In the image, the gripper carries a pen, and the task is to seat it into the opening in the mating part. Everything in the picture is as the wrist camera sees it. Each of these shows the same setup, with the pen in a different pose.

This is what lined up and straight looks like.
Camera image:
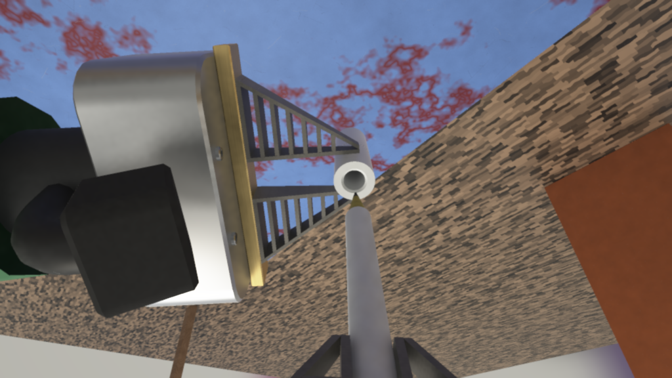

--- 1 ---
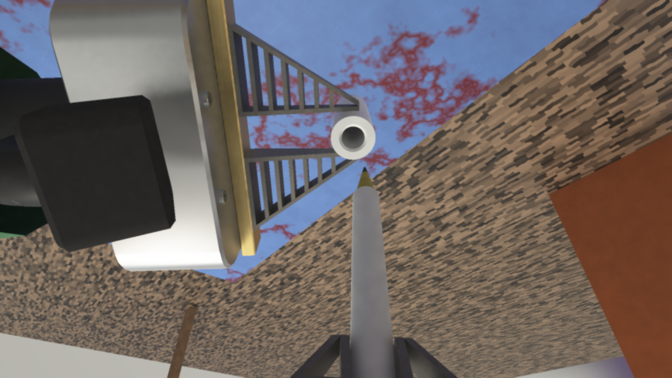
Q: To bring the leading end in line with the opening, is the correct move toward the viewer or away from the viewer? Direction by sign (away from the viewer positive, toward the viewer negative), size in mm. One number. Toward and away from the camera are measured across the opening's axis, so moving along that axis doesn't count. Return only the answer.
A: -8.5

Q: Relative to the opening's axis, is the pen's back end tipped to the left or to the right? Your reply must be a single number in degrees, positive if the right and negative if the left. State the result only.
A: -3

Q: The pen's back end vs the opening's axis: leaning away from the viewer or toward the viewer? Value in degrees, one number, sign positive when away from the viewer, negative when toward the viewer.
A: 9

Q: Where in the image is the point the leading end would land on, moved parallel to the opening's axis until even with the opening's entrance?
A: (363, 159)

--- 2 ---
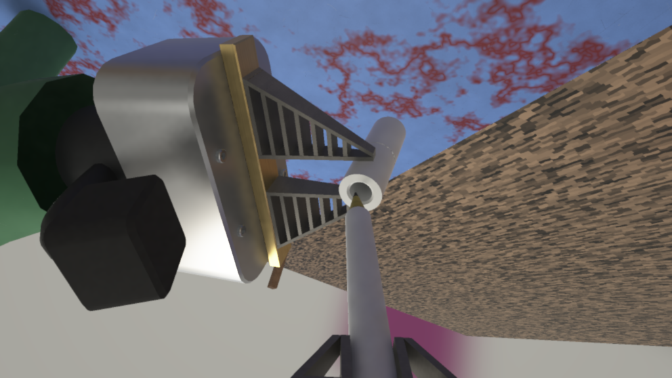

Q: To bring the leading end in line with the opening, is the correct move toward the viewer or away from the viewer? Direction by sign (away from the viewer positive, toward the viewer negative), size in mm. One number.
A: 0.3

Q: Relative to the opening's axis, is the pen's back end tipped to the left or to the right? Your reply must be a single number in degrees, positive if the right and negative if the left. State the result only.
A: 13

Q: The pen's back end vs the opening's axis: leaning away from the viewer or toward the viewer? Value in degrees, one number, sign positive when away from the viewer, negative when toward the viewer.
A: -16

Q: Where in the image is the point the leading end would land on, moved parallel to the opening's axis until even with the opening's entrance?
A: (356, 190)

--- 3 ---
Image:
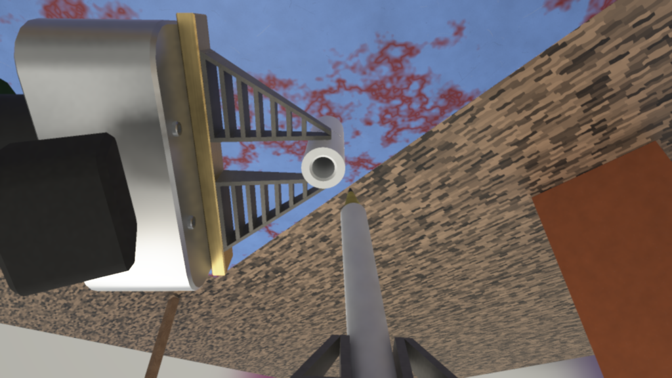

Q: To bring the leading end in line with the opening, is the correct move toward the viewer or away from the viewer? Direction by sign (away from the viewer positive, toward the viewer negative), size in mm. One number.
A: -5.3

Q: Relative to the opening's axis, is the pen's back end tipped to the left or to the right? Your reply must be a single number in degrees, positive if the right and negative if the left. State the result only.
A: 1

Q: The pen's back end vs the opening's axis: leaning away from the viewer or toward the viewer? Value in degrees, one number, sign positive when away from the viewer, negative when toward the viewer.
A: 1

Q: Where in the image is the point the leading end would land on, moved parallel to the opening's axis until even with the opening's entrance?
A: (349, 182)

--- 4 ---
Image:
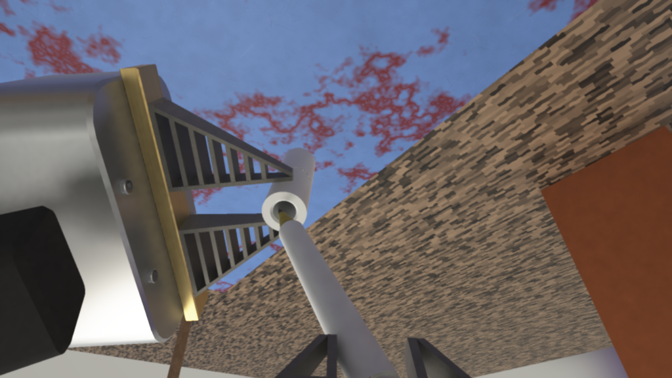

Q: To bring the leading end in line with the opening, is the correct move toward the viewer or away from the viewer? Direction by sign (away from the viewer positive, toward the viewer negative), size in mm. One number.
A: 0.8

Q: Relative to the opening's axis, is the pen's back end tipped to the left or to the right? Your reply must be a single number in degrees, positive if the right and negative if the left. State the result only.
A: 18

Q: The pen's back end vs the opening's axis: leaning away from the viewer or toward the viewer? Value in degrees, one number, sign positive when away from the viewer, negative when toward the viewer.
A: -10

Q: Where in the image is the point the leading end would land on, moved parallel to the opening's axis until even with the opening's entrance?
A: (279, 208)
